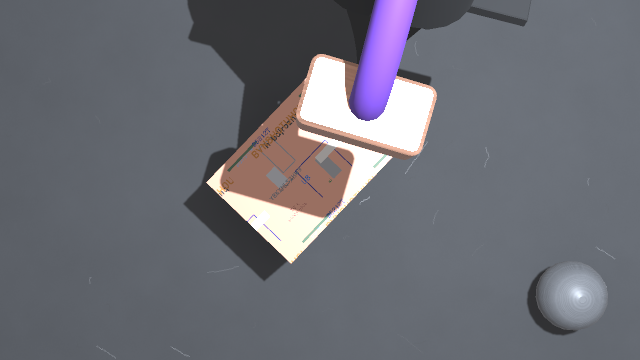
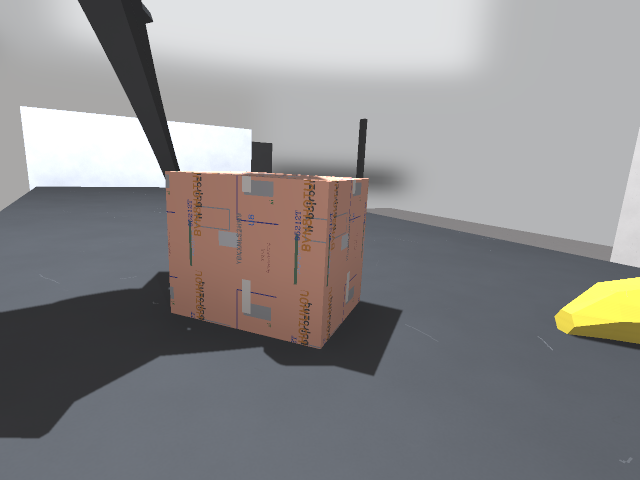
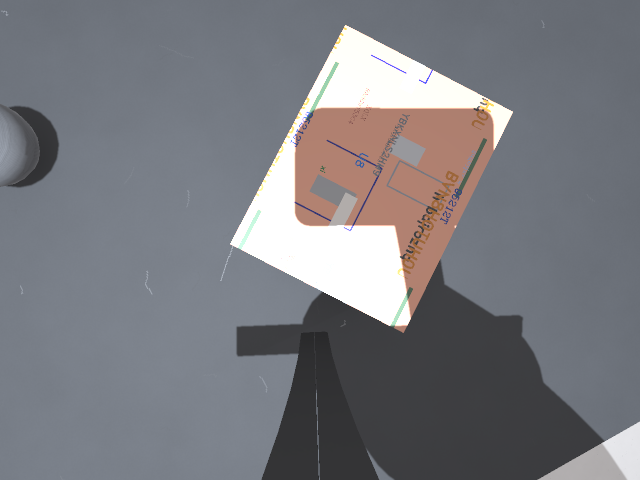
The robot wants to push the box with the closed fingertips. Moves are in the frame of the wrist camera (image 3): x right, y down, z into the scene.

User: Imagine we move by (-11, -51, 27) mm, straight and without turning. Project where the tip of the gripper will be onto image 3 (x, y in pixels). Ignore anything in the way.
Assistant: (289, 198)

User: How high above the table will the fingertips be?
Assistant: 37 mm

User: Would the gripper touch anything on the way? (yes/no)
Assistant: yes

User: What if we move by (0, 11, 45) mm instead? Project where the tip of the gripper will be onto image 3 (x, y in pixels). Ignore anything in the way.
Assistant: (316, 333)

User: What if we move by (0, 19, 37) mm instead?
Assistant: (315, 356)
